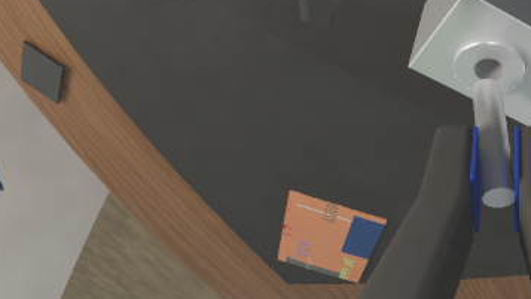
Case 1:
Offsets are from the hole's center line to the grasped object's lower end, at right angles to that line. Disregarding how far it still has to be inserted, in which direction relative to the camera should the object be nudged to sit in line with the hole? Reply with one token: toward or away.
toward
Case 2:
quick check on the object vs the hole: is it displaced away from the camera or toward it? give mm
away from the camera, 1 mm
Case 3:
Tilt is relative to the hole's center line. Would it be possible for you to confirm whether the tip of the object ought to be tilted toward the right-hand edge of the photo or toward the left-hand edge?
It ought to be tilted toward the right-hand edge.
